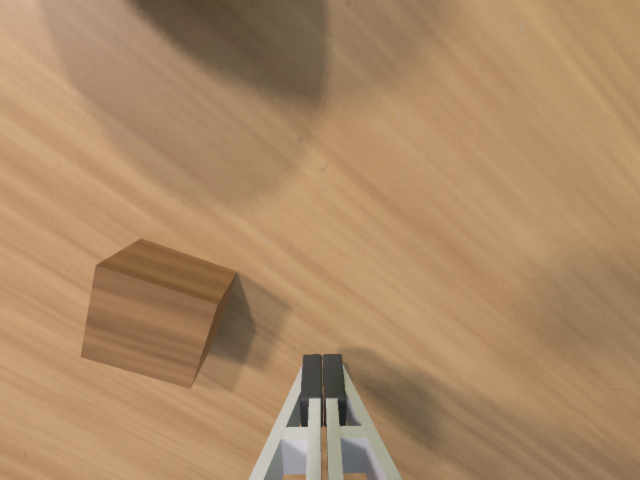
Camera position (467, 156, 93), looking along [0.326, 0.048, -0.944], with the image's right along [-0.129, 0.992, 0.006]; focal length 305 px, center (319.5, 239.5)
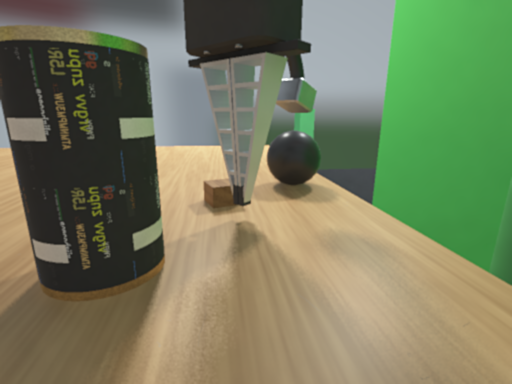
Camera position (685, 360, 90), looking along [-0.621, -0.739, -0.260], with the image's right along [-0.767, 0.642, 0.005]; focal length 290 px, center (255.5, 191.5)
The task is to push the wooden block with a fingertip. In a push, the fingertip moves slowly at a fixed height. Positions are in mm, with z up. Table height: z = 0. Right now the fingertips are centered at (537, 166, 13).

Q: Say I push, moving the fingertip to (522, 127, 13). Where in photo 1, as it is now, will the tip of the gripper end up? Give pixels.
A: (199, 312)

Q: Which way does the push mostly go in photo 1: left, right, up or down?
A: left

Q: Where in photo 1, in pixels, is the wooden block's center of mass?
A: (164, 310)

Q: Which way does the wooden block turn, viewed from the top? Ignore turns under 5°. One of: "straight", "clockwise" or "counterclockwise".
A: counterclockwise

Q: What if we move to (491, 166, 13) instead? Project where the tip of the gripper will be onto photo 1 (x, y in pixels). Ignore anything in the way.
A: (344, 230)
